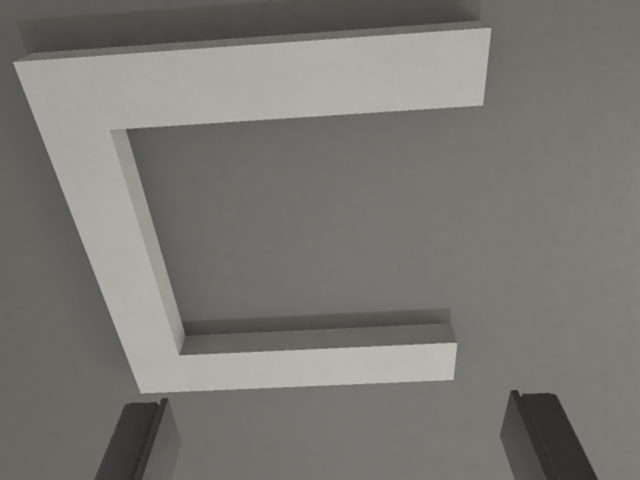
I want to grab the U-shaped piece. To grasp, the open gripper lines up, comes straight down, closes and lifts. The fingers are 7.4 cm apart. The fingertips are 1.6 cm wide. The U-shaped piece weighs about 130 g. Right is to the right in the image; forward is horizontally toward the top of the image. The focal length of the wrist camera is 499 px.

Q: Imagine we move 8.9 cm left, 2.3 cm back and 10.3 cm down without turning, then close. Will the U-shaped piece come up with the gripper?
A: Yes.
